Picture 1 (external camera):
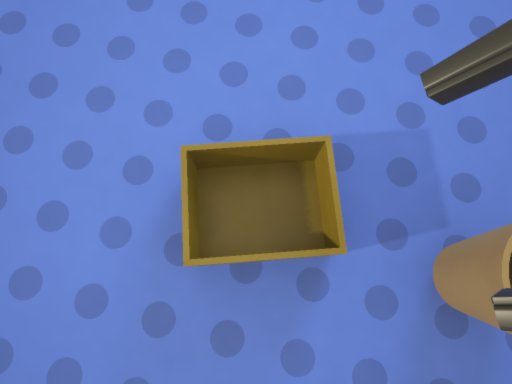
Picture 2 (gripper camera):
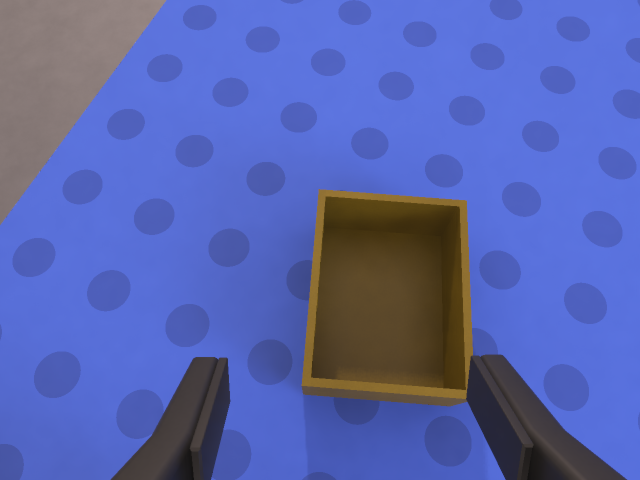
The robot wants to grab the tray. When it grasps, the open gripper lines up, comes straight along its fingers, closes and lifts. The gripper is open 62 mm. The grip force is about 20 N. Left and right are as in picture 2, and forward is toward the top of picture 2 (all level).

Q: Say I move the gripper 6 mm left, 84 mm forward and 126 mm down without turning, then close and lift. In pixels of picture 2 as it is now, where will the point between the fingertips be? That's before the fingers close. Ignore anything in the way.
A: (319, 250)

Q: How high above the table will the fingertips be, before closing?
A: 24 mm

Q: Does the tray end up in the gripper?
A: Yes.
